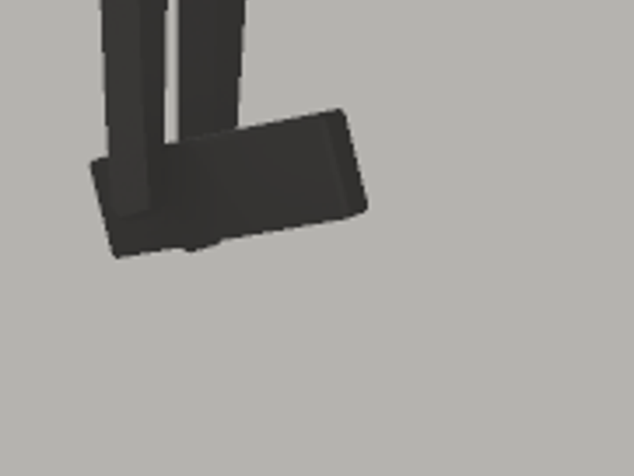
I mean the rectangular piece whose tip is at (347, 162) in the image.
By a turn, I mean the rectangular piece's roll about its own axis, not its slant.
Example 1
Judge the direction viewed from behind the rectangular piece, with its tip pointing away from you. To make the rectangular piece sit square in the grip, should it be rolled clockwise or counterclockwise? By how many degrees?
counterclockwise, 31 deg

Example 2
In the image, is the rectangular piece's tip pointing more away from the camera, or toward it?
toward

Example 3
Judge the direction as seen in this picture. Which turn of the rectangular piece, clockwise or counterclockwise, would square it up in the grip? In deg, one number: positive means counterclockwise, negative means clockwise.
-31

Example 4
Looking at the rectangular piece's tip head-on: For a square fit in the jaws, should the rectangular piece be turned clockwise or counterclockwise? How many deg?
clockwise, 31 deg

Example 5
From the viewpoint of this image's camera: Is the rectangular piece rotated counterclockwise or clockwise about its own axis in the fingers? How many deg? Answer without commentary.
counterclockwise, 31 deg
